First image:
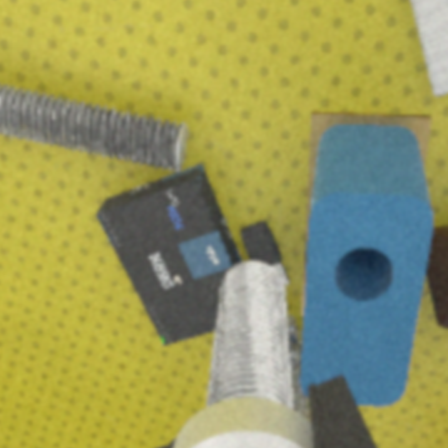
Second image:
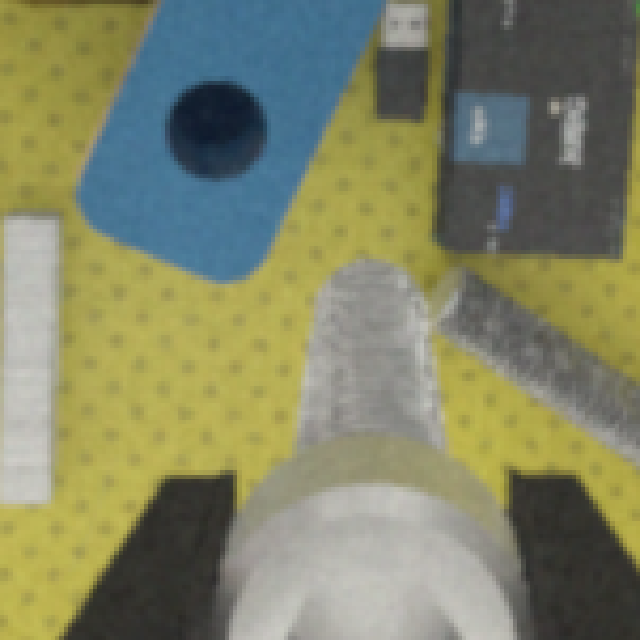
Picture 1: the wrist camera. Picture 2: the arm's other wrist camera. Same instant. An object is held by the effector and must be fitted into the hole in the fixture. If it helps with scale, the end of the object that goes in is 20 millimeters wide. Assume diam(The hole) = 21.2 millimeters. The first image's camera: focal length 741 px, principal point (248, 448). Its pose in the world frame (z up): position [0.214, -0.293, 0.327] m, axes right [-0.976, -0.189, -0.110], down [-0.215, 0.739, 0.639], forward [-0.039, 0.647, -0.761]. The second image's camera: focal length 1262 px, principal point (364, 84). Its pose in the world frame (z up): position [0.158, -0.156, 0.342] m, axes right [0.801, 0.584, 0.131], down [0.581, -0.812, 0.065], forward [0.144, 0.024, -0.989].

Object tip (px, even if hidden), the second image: (370, 310)
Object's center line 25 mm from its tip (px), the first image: (251, 324)
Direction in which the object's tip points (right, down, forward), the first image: [0.01, -0.56, 0.83]
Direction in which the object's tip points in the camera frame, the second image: [0.00, -0.12, 0.99]
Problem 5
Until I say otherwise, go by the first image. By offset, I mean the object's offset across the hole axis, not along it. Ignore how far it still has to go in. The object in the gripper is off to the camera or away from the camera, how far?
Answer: To the camera, 13.2 mm.
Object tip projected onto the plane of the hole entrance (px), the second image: (342, 261)
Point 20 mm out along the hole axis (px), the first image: (364, 302)
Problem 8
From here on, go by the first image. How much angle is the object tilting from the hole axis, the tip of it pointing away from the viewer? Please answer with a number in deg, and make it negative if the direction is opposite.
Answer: 6.4
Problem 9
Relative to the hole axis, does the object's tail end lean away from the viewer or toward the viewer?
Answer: Toward
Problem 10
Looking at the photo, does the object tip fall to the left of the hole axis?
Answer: Yes
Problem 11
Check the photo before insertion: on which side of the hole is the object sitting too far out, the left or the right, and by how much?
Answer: The left, 36.1 mm
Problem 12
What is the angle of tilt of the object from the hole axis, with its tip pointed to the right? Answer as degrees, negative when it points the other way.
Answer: -5.4
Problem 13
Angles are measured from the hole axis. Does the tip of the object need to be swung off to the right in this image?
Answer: Yes.
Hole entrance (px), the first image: (363, 274)
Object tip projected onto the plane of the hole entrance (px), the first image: (265, 232)
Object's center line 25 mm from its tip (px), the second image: (370, 358)
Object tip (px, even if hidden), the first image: (252, 290)
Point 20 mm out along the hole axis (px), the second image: (218, 141)
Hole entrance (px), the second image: (216, 130)
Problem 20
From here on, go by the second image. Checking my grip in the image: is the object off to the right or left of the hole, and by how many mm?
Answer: Right, 26.2 mm
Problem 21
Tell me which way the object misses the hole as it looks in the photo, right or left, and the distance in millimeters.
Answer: Right, 26.2 millimeters
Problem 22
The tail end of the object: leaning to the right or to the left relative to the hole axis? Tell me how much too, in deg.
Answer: 7.7° left
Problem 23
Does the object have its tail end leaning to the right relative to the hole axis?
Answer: No
